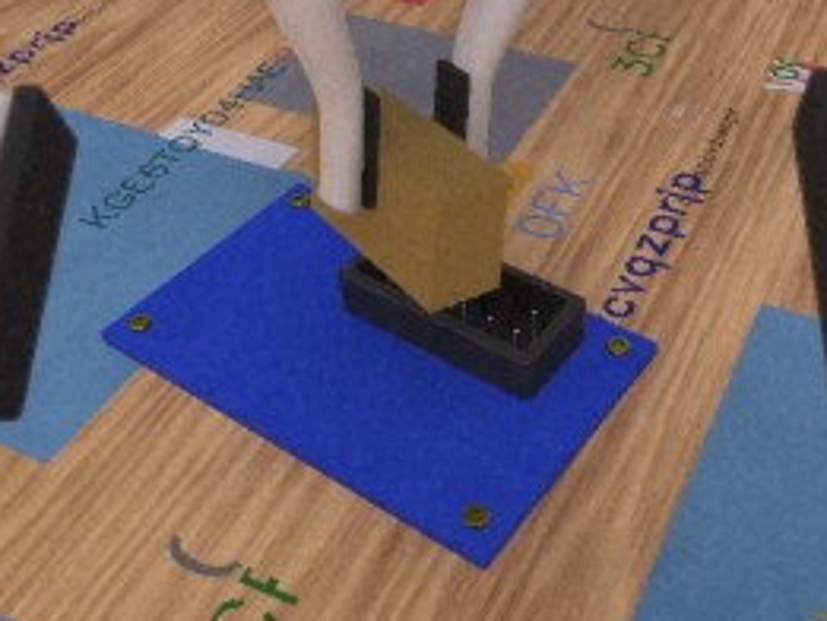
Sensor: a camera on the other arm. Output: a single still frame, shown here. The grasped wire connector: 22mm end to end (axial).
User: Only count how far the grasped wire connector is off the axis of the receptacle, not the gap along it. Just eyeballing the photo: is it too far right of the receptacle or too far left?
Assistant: It's too far left.
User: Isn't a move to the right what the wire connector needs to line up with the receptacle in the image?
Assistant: Yes
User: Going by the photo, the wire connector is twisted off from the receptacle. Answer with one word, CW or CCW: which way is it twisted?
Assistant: CW
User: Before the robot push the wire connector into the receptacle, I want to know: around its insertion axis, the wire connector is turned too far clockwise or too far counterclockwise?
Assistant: Too far clockwise
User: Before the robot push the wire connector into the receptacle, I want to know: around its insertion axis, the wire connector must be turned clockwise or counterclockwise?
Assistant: Counterclockwise
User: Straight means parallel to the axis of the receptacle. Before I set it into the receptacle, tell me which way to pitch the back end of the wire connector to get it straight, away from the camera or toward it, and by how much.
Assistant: Toward the camera by 8°
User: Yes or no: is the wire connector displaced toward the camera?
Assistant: Yes
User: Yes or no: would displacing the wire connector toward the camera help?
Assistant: No
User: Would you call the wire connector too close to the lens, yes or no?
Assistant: Yes
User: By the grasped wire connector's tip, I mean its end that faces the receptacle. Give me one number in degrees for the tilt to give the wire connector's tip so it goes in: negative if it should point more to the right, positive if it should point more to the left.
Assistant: -7°
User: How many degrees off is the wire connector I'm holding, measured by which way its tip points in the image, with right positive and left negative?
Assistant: -7°
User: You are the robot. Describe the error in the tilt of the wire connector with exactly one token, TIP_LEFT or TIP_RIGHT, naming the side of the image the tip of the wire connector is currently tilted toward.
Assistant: TIP_LEFT
